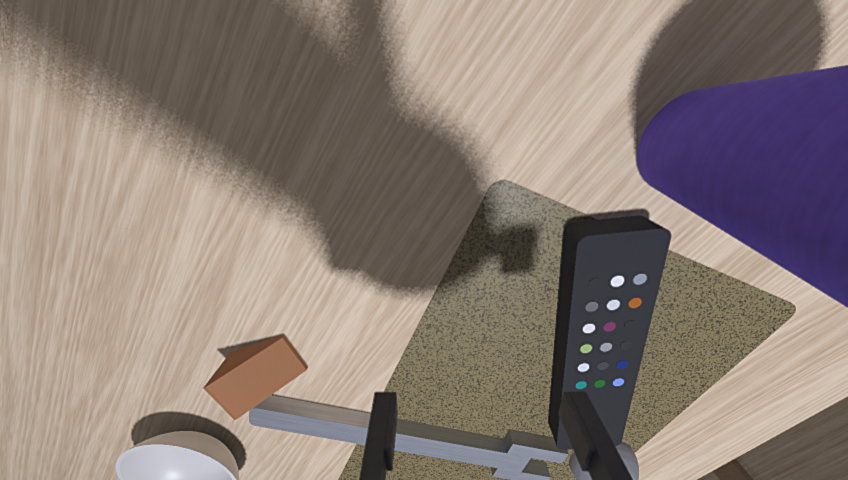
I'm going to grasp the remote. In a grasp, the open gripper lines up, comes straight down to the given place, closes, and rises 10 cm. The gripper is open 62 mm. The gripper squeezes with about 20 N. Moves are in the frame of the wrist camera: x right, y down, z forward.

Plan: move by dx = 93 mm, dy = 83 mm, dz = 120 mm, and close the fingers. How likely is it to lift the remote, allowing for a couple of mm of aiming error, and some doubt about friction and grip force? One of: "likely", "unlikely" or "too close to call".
too close to call

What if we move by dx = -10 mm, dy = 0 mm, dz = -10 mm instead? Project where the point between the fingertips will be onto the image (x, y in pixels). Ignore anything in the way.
(456, 417)
